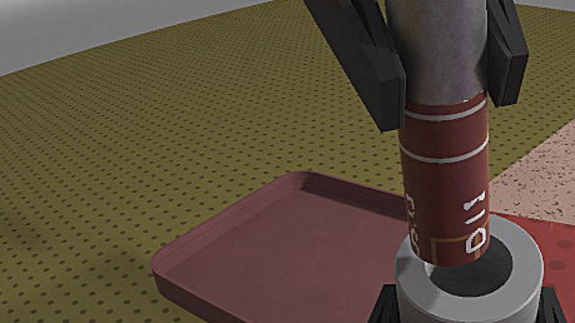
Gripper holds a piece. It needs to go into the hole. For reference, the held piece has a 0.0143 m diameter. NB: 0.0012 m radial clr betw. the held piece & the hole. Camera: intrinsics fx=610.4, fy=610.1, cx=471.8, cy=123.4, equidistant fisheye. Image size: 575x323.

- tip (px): (450, 240)
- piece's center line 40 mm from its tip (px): (437, 34)
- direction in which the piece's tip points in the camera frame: [0.03, 0.85, 0.53]
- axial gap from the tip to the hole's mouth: 7 mm
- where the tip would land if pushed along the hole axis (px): (450, 264)
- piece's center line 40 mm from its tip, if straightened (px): (447, 45)

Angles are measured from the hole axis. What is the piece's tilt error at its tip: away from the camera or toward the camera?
The tip is off by 5° toward the camera.

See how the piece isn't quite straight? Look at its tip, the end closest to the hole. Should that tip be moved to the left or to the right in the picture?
Left

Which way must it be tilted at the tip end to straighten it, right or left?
left
